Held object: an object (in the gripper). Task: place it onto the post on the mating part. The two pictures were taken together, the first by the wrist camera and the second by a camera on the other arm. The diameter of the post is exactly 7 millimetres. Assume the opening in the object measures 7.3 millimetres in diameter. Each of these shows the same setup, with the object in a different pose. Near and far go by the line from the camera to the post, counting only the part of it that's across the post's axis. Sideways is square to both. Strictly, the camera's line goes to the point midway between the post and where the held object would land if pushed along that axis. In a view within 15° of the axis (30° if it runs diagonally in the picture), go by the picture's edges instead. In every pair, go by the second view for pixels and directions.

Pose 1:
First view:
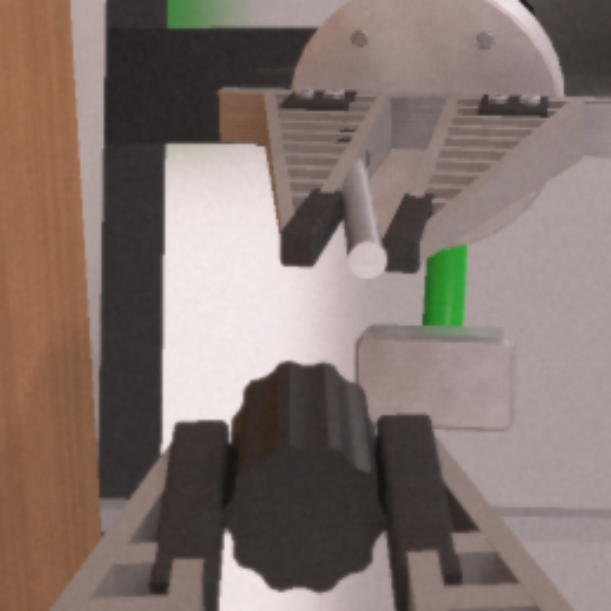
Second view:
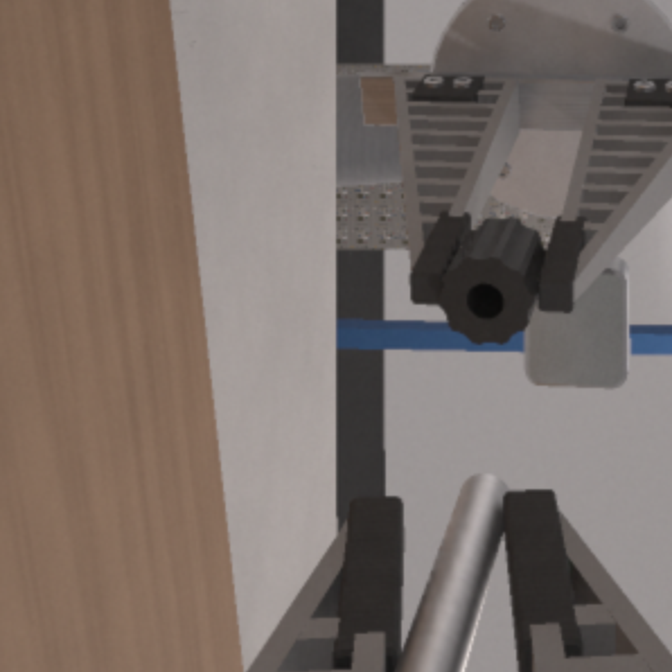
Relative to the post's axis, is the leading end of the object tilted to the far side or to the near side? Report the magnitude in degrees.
0 degrees

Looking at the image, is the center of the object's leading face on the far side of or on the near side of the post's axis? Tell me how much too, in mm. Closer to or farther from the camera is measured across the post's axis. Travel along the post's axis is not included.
5.7 mm to the far side
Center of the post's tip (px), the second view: [486, 497]
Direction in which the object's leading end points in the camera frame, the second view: [-0.19, 0.25, -0.95]

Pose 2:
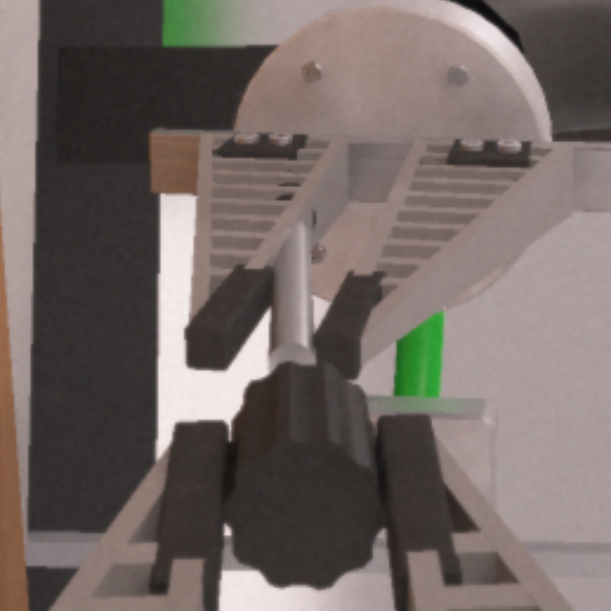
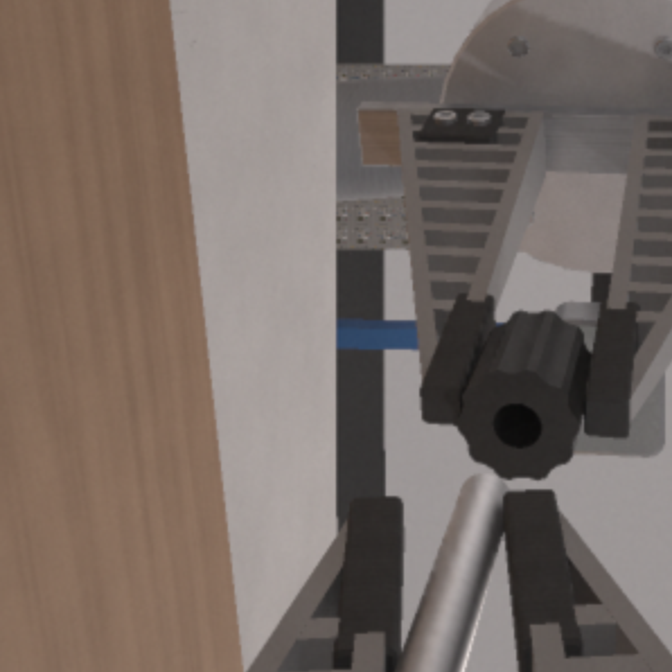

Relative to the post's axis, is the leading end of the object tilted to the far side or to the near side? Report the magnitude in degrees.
1 degree to the near side

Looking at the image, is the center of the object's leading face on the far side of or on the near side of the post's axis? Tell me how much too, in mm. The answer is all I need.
0.9 mm to the near side
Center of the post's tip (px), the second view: [486, 497]
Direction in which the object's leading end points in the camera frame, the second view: [-0.19, 0.23, -0.95]

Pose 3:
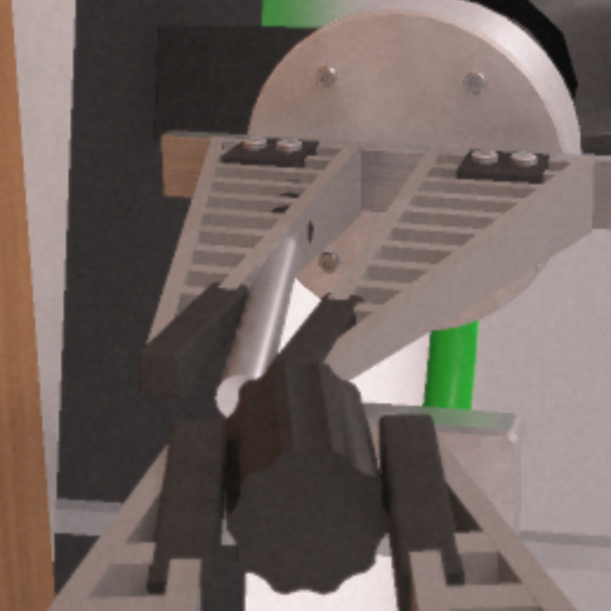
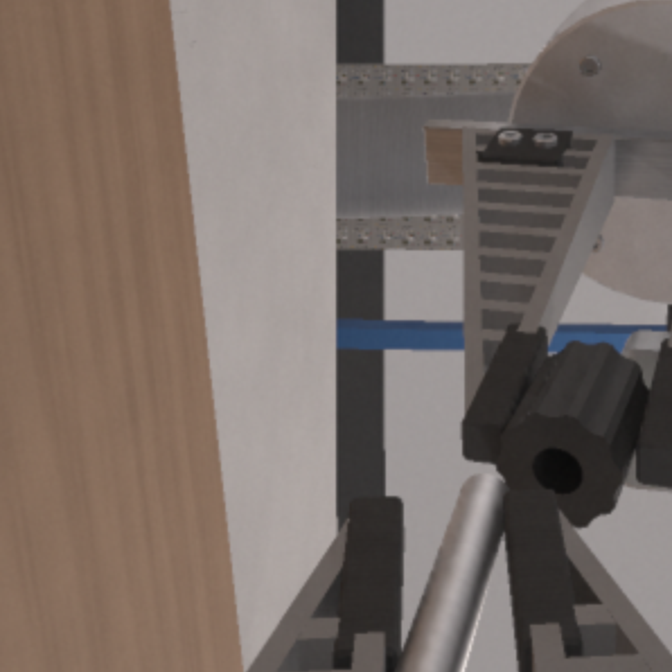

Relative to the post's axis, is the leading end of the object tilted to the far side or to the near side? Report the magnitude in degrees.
4 degrees to the far side
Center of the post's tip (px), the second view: [486, 497]
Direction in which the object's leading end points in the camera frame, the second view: [-0.32, 0.27, -0.91]

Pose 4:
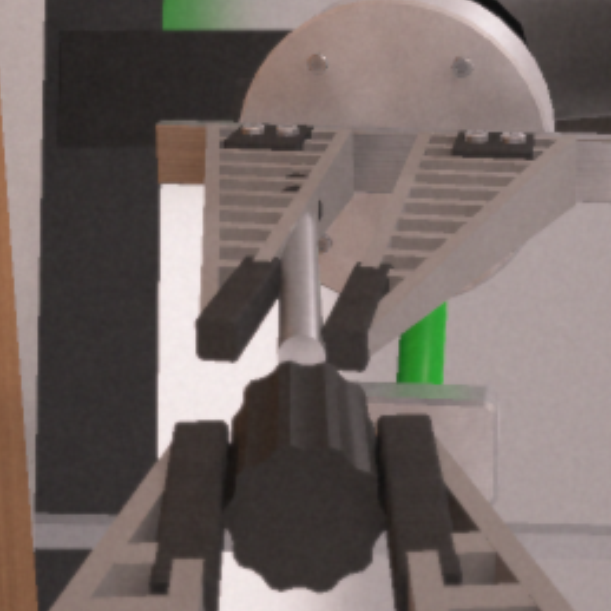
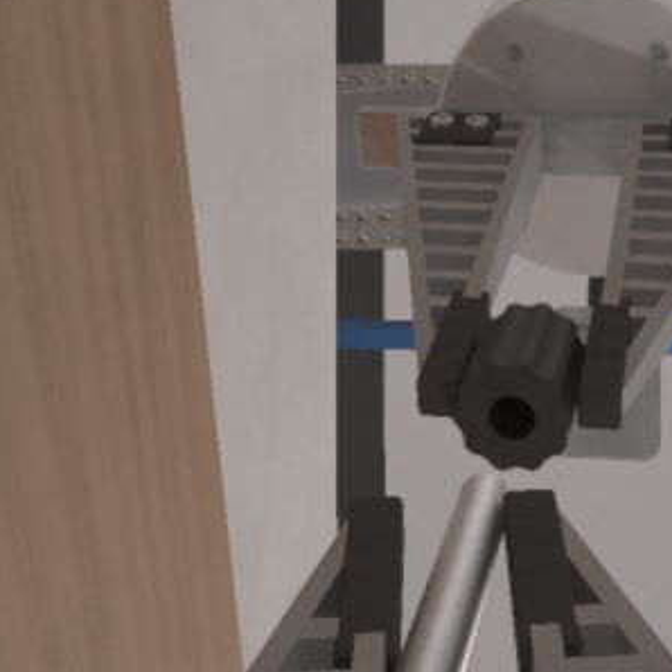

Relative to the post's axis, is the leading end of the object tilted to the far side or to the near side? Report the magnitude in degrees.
0 degrees

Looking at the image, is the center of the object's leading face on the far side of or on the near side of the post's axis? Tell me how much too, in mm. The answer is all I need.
0.0 mm
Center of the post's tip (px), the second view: [486, 497]
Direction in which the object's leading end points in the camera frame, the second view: [-0.19, 0.25, -0.95]

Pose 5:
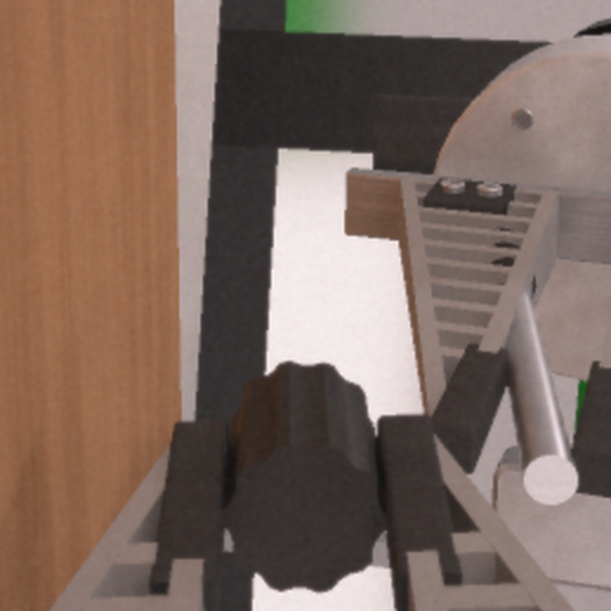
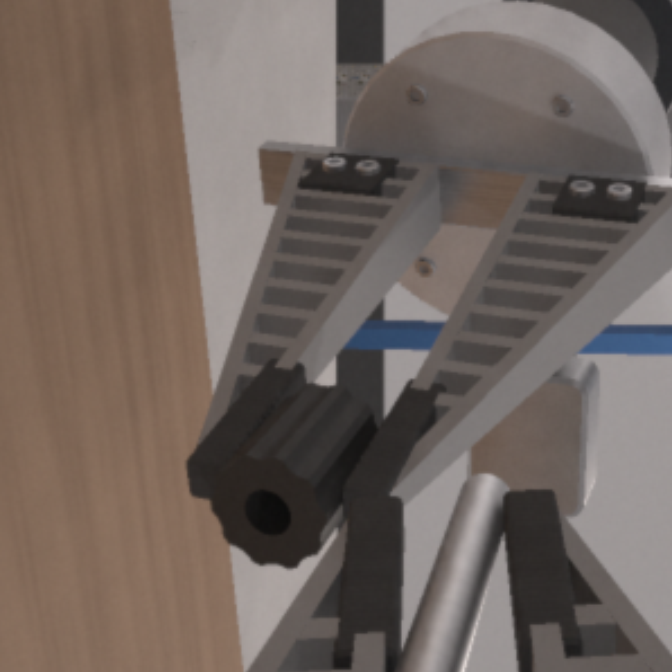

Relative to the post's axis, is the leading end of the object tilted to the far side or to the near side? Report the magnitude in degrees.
3 degrees to the far side

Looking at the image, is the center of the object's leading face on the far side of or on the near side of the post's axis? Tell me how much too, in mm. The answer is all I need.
20.6 mm to the far side
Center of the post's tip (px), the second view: [486, 497]
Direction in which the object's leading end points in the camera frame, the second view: [-0.29, 0.24, -0.93]

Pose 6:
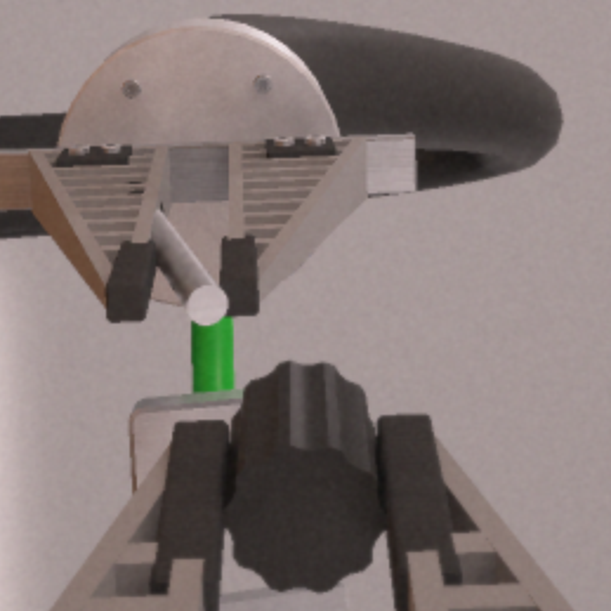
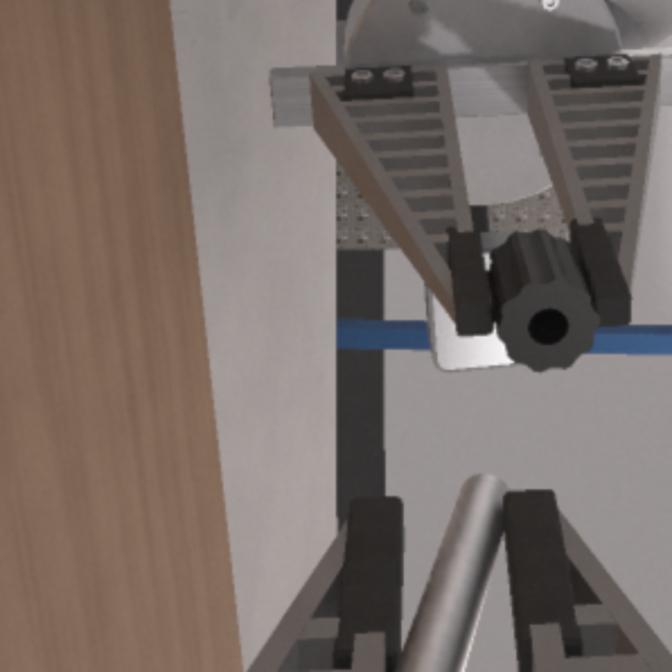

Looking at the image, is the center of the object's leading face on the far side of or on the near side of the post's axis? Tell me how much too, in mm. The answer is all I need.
0.4 mm to the near side
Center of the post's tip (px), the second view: [486, 497]
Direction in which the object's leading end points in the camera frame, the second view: [0.09, 0.30, -0.95]
